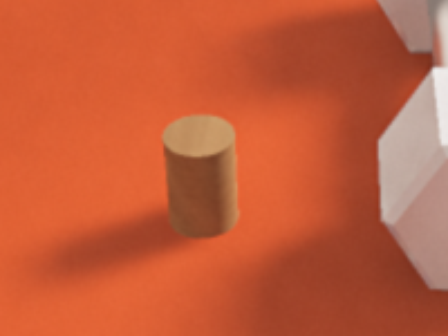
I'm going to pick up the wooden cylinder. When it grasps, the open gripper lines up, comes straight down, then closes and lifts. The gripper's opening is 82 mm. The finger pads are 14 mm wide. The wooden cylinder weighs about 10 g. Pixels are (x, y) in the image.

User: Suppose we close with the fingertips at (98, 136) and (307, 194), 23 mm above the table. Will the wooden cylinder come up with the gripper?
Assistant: Yes.
